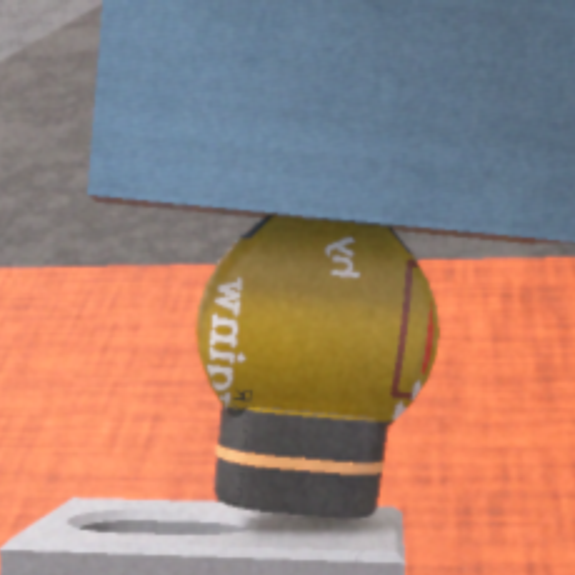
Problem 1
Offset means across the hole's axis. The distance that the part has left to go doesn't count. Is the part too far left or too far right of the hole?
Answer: right
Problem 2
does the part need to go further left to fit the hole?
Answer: yes
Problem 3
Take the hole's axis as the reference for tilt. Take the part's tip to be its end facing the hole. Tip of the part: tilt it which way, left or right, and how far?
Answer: 5° to the right
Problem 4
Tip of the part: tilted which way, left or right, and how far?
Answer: 5° to the left
